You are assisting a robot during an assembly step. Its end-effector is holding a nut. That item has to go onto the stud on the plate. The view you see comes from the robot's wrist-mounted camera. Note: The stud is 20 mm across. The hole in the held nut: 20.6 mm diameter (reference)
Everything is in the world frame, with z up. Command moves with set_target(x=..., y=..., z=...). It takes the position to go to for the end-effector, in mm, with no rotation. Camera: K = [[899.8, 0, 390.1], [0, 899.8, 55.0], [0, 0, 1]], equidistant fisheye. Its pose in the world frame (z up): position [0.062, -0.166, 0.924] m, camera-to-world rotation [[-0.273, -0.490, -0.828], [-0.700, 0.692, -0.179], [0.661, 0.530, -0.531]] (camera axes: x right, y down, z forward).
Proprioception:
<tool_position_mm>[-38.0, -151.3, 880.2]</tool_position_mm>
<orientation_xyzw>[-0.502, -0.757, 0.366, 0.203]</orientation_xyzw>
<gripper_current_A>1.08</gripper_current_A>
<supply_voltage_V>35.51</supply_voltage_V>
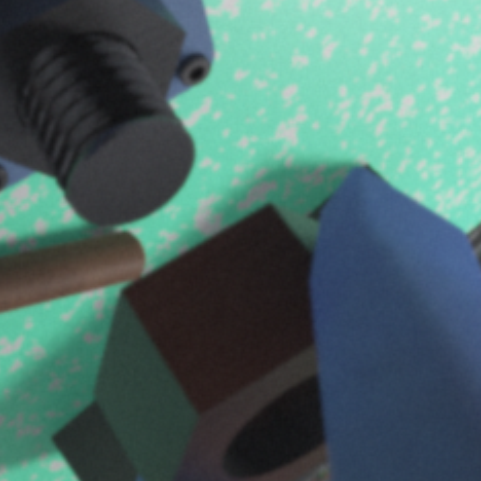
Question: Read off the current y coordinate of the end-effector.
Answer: -151.3 mm

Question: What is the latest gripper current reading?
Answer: 1.08 A

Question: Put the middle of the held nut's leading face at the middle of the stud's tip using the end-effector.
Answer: set_target(x=-38.9, y=-153.5, z=855.6)

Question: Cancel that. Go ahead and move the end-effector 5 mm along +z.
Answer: set_target(x=-38.0, y=-151.3, z=885.2)
